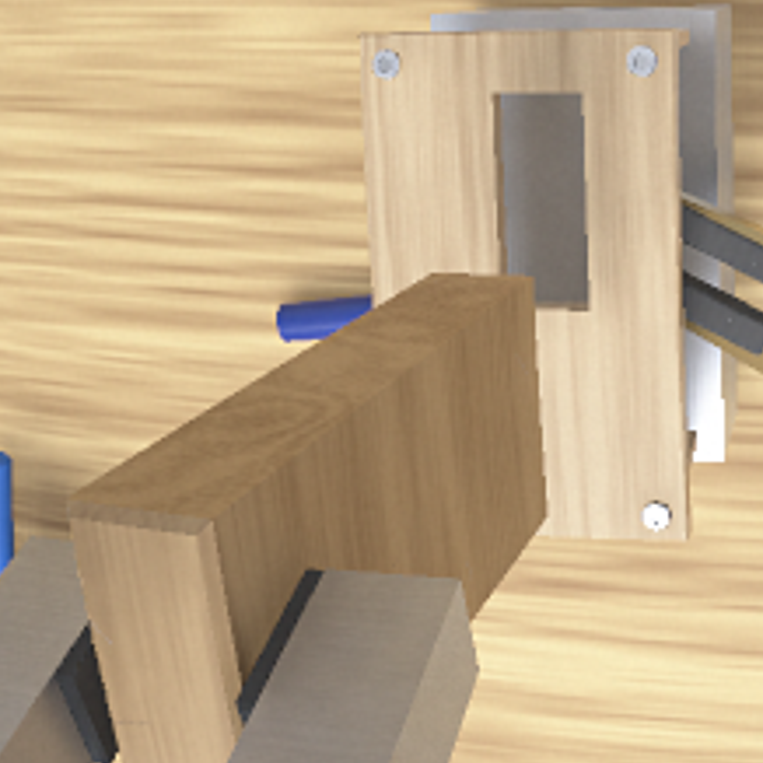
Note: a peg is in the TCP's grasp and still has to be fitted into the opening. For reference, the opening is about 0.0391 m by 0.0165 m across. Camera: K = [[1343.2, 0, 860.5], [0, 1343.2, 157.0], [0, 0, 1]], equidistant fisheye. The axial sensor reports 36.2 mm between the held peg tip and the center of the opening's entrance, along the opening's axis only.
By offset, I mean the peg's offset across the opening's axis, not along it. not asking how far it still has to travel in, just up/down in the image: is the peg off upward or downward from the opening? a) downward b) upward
a
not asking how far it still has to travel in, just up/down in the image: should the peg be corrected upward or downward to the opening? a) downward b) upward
b
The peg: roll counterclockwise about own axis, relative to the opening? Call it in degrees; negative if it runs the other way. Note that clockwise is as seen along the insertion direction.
0.0
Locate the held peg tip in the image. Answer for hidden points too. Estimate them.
(492, 394)
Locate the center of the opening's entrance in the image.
(540, 203)
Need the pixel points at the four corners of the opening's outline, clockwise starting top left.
(492, 93), (583, 92), (590, 310), (501, 309)
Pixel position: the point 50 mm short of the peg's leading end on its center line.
(363, 517)
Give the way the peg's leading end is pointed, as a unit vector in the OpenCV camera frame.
[0.06, -0.14, 0.99]
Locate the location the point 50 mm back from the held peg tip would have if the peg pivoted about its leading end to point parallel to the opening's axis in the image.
(387, 518)
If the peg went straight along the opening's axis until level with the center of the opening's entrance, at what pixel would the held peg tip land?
(544, 333)
